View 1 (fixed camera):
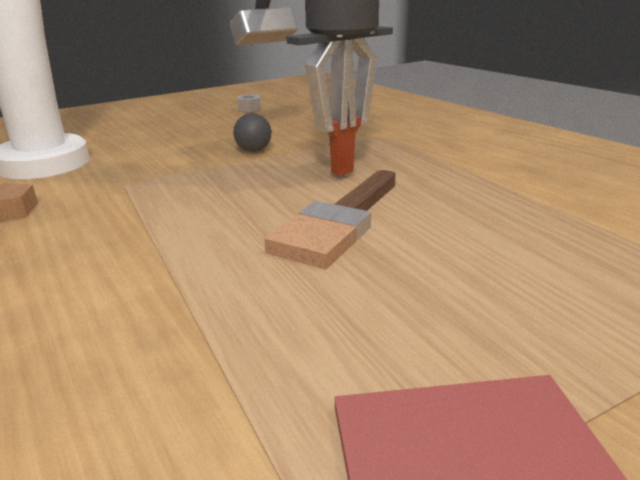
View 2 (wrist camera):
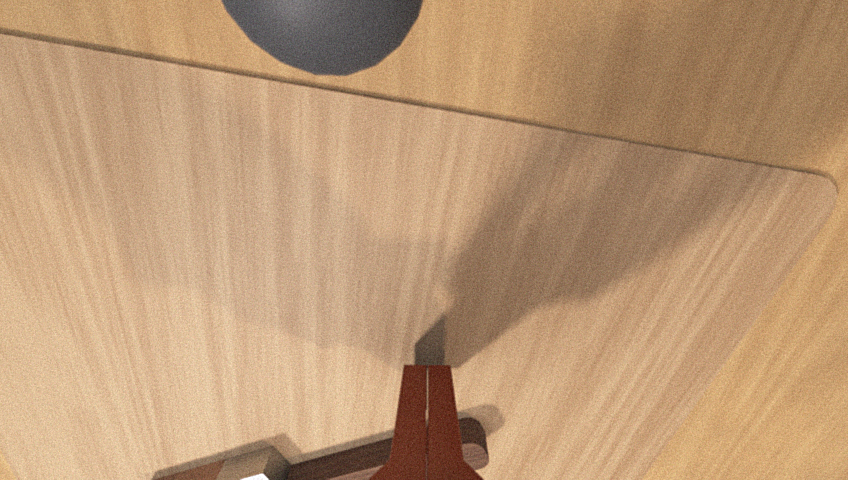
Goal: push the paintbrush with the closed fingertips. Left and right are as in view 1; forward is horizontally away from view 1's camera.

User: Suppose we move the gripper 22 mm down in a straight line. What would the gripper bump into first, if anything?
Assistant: The table
